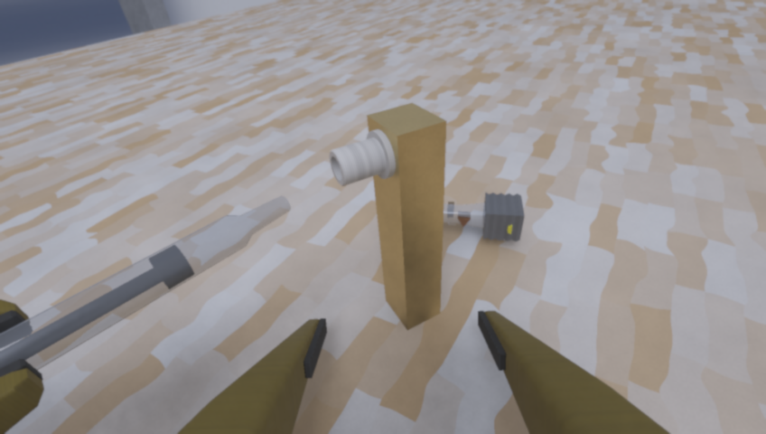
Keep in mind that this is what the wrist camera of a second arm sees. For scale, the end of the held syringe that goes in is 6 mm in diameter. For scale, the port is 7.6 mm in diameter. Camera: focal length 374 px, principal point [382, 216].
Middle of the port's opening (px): [336, 168]
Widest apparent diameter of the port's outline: 26 px
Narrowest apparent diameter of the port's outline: 7 px
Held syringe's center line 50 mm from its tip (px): [89, 312]
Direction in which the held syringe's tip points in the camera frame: [0.68, -0.48, 0.55]
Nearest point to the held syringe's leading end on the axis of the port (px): [280, 186]
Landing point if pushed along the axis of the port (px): [341, 184]
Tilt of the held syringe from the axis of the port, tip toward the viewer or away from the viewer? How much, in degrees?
Away, 16°
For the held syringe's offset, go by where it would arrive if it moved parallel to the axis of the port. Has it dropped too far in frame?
Yes
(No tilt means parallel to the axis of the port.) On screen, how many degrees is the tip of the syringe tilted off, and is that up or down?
10°, up
